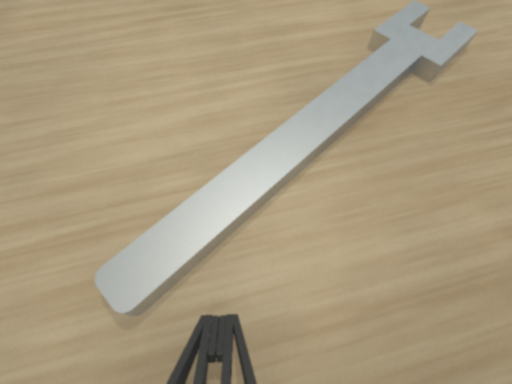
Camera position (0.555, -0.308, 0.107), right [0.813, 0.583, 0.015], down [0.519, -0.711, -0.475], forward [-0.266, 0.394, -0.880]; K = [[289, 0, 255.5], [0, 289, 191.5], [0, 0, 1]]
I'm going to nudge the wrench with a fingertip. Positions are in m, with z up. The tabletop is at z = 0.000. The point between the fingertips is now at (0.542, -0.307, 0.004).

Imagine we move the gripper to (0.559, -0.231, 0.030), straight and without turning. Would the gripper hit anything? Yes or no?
No

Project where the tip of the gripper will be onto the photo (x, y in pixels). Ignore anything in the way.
(394, 145)

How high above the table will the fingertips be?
0.030 m

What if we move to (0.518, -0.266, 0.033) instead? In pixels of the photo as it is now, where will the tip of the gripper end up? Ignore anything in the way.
(233, 149)
